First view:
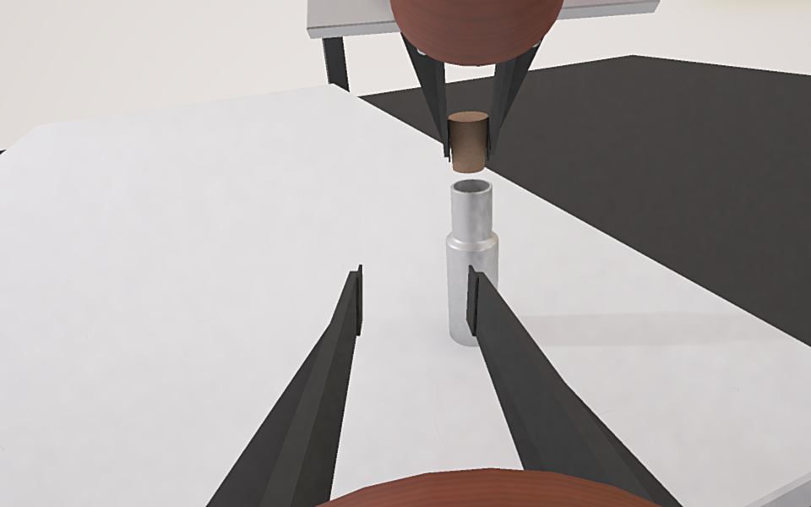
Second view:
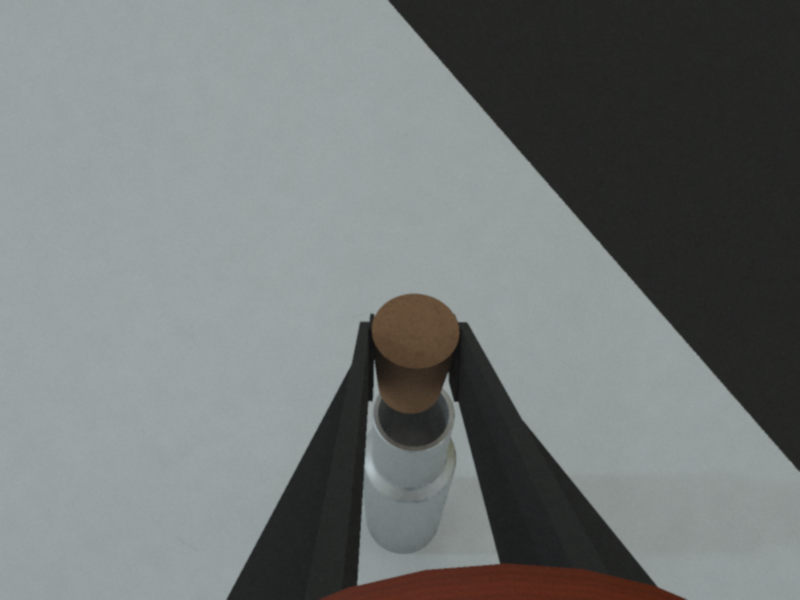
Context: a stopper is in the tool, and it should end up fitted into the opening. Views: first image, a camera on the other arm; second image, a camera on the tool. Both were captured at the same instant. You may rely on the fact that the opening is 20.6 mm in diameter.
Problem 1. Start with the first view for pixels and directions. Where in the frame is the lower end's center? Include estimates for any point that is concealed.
(468, 167)
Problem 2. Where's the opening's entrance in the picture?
(471, 185)
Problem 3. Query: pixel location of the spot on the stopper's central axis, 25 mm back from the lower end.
(468, 124)
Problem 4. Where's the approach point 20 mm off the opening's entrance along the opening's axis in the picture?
(470, 151)
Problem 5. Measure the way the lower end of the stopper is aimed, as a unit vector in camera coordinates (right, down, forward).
[0.07, 0.87, 0.49]
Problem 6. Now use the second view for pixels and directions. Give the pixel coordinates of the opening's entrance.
(413, 412)
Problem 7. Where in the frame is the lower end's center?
(409, 383)
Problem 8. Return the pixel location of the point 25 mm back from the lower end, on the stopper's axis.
(414, 338)
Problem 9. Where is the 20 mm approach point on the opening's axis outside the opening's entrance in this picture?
(417, 380)
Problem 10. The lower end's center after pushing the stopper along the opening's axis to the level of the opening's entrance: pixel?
(408, 397)
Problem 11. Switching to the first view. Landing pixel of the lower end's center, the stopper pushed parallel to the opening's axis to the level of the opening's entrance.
(468, 182)
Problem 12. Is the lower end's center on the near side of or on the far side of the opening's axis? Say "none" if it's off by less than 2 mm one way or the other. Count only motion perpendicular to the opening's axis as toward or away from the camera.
Far side
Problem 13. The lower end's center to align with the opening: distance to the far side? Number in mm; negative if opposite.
-4.6
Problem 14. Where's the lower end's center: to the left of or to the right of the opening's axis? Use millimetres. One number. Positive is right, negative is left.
-1.5
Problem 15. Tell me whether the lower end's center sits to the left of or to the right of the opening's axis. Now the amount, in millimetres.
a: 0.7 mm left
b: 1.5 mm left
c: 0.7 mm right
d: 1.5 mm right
b
